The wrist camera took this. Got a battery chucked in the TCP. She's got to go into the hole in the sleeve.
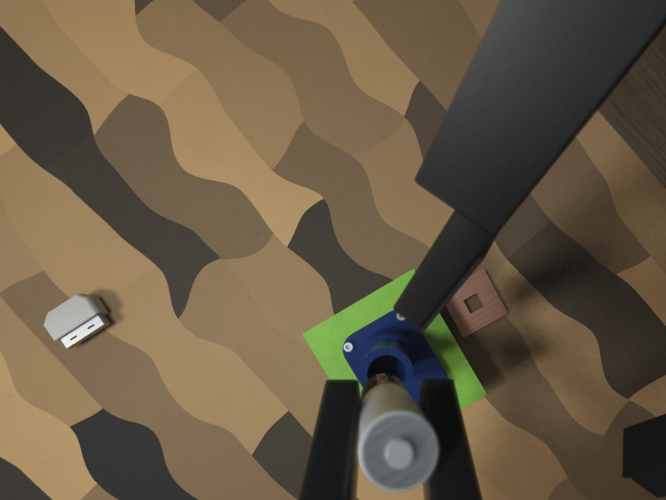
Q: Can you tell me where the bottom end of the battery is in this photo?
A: (383, 395)
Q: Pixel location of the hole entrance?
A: (386, 374)
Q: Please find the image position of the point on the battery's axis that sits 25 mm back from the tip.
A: (389, 415)
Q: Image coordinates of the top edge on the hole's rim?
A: (386, 355)
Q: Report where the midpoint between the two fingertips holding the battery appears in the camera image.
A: (389, 396)
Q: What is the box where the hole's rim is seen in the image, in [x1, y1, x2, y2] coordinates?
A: [367, 355, 406, 393]
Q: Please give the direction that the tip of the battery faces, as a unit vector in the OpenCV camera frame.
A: [-0.09, 0.06, 0.99]
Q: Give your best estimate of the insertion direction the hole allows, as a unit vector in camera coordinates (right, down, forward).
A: [-0.02, -0.03, 1.00]
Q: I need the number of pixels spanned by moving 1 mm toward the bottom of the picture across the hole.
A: 2.4
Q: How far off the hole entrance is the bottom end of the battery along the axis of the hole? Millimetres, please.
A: Unclear from nearly end-on: roughly 28 to 44 mm. A look from the side would help.
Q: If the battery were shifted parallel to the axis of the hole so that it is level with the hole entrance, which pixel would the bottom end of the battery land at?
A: (384, 371)
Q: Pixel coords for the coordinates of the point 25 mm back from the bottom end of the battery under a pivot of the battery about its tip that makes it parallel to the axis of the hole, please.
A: (381, 425)
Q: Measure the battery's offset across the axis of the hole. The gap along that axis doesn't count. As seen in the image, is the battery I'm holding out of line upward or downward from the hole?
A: upward
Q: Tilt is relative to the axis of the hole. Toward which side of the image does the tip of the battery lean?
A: Left
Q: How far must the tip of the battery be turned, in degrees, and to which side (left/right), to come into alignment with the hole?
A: 4.2 degrees, right
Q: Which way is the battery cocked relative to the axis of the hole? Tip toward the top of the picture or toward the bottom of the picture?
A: Down
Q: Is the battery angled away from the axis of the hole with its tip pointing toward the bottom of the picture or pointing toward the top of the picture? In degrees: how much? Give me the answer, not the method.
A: 5.3° down
